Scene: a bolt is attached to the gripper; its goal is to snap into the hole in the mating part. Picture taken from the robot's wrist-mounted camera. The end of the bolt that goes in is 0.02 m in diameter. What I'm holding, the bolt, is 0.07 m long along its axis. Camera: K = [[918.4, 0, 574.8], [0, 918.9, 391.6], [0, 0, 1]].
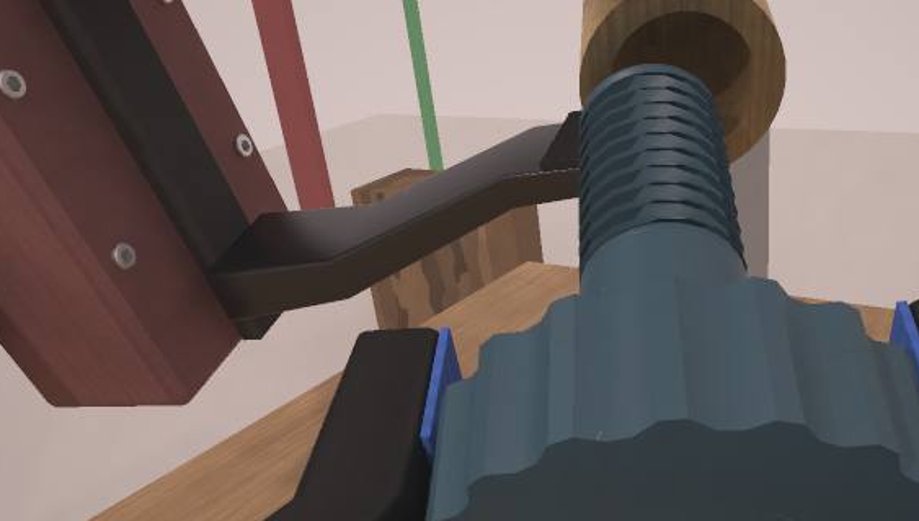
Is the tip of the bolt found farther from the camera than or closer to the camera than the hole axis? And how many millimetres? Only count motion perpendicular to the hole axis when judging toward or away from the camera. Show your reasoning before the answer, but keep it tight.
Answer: Tip at [648, 124], hole at [681, 85]
Gap along the axis ≈ 3.1 mm
Pushed straight in, it lands at [647, 114]
Its miss has a component of 23.4 px farther from the camera
Scale that way ≈ 6.81 px/mm
Offset = 23.4 / 6.81 = 3.4 mm
So: farther, 3.4 mm

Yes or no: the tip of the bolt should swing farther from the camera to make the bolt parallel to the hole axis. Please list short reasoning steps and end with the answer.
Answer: If it were straight, the bolt would be seen about 26° from end-on
It's seen about 34° from end-on
Its tail end leans 34 - 26 = 8° farther from the camera, so its tip points closer to the camera
So: yes

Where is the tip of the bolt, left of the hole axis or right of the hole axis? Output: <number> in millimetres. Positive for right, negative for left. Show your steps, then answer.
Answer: Tip at [648, 124], hole at [681, 85]
Gap along the axis ≈ 3.1 mm
Pushed straight in, it lands at [647, 114]
Its miss has a component of 37.1 px left
Scale that way ≈ 7.23 px/mm
Offset = 37.1 / 7.23 = 5.1 mm
So: -5.1
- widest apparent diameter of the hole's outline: 150 px
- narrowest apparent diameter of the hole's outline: 139 px
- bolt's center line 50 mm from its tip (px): [672, 406]
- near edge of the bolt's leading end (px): [641, 65]
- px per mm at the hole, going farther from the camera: 7.0
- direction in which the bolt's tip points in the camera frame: [0.00, -0.77, 0.64]
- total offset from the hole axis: 6.2 mm
